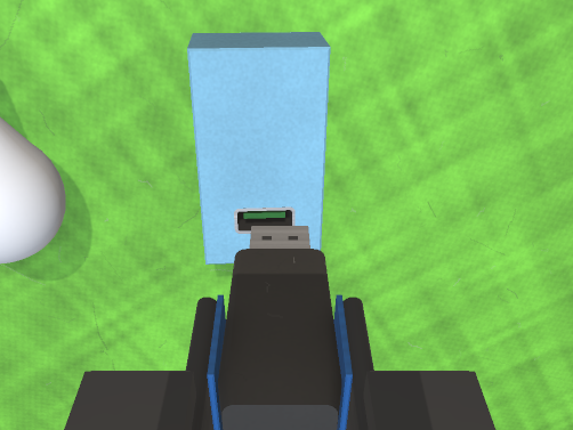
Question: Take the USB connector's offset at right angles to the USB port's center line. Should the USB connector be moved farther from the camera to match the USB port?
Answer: Yes
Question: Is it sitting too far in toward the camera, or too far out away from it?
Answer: Too far in toward the camera
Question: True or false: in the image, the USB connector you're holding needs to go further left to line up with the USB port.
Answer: True
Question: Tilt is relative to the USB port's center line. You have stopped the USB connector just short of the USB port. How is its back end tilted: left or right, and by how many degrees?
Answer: Left, 4°
